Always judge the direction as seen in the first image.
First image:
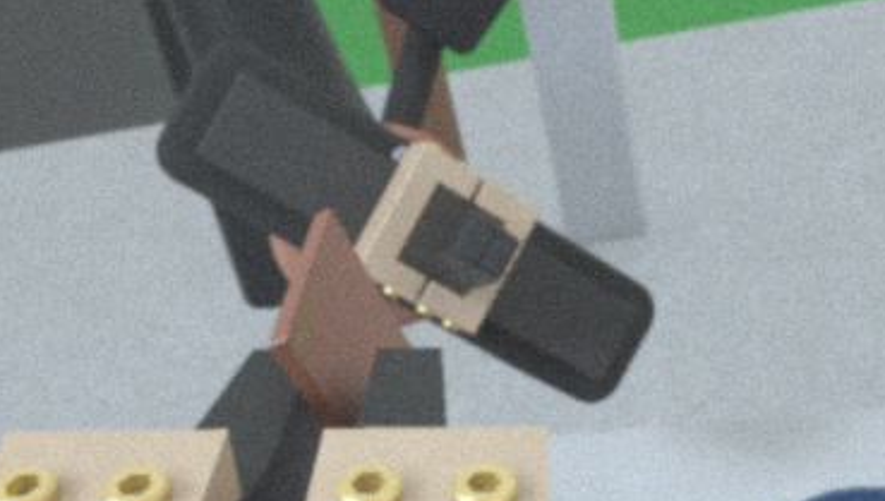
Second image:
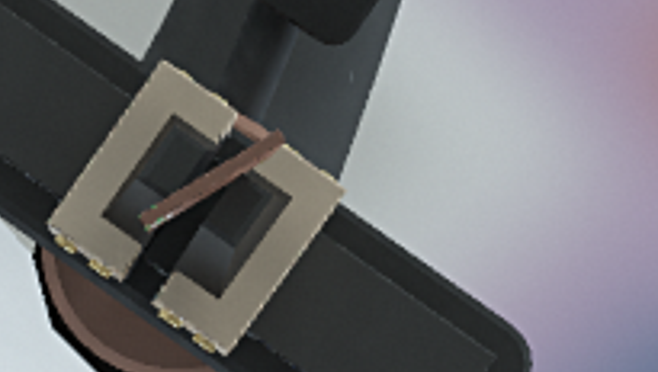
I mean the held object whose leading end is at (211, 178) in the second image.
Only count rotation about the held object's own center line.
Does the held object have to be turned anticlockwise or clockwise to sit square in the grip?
clockwise
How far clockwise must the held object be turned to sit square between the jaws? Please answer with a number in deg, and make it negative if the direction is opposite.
23.5
